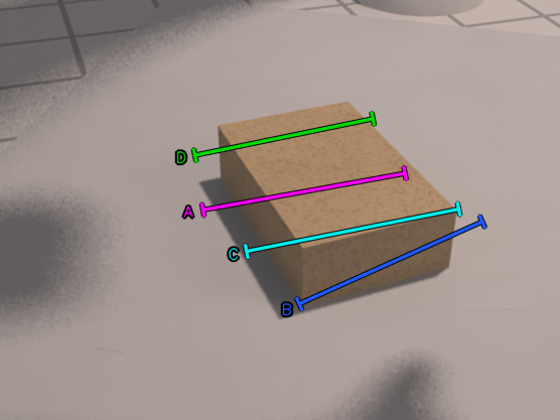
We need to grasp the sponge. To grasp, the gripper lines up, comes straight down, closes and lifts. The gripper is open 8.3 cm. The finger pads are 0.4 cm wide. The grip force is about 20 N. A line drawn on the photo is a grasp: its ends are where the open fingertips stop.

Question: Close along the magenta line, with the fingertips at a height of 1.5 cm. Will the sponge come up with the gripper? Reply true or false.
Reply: true
